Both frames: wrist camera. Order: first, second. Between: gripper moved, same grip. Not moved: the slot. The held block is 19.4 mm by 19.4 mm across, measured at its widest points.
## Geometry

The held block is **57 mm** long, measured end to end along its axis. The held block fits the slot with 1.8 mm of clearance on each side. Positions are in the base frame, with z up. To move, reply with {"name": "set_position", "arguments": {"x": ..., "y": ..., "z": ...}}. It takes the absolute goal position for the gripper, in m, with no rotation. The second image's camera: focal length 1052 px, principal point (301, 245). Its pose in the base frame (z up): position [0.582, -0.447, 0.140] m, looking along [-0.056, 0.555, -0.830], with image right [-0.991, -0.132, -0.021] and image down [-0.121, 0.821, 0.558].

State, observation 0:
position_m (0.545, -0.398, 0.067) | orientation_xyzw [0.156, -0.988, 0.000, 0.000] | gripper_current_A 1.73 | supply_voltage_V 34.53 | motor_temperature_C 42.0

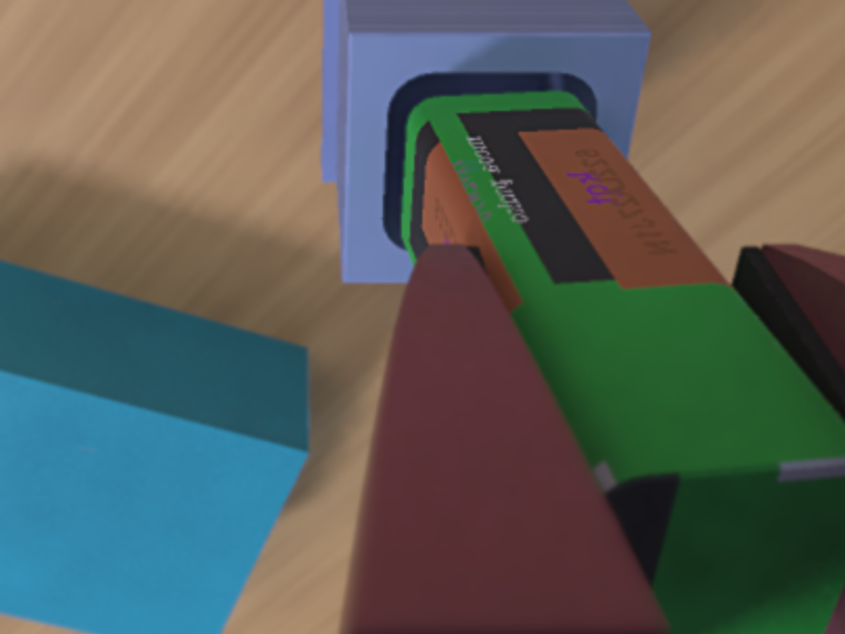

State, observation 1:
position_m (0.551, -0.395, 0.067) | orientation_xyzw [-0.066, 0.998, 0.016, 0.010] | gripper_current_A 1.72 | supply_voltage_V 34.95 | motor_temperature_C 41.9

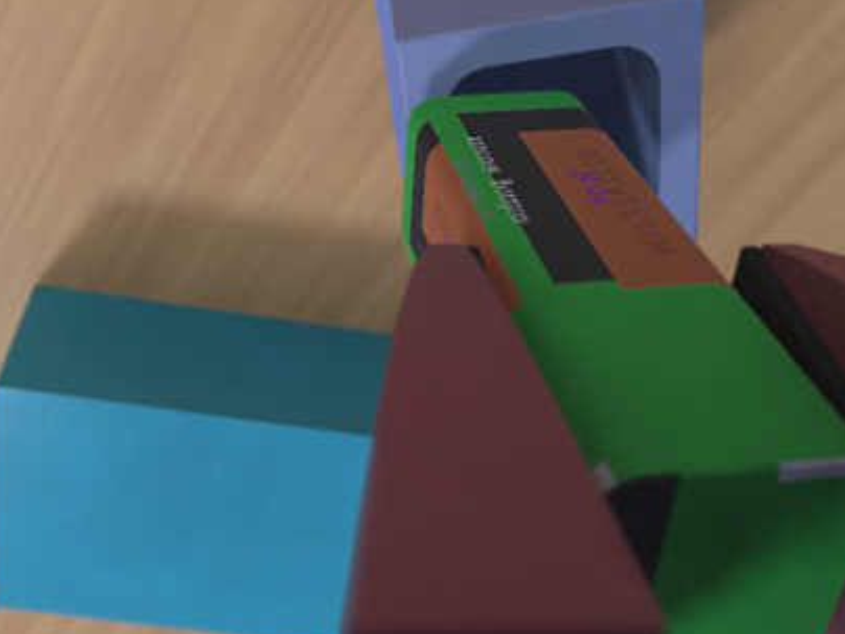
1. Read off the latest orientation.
[-0.066, 0.998, 0.016, 0.010]
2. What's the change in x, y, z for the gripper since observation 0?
(0.006, 0.003, 0.000)
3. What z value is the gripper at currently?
0.067 m
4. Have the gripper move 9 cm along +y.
{"name": "set_position", "arguments": {"x": 0.551, "y": -0.305, "z": 0.067}}
